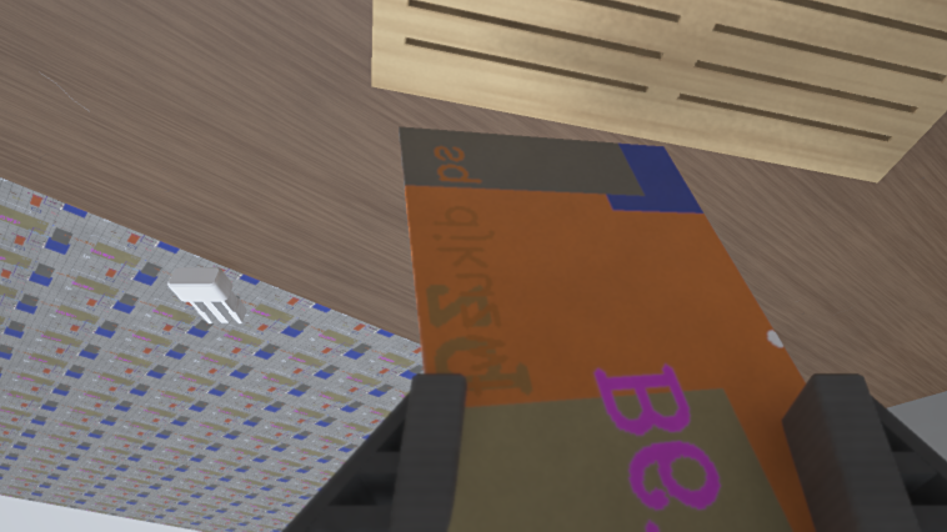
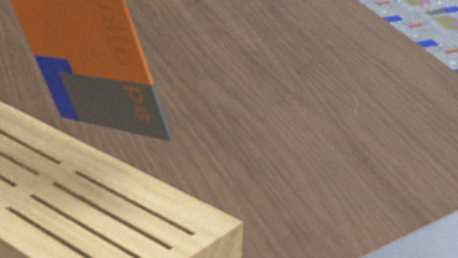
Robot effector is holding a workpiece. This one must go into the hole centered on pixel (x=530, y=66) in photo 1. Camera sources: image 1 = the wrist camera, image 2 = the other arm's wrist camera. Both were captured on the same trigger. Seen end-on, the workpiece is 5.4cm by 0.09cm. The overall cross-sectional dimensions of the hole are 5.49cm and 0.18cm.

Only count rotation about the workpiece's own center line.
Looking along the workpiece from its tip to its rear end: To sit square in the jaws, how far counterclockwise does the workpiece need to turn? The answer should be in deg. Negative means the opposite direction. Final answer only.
-15
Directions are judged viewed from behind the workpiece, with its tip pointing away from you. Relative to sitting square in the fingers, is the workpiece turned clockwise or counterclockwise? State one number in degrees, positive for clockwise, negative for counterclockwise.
15
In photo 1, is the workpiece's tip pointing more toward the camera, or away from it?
Away
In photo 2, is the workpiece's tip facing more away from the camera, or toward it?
Away
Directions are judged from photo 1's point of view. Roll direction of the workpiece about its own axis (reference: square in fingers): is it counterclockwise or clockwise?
Clockwise
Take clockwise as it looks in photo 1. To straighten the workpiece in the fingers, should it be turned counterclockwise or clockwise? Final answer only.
Counterclockwise
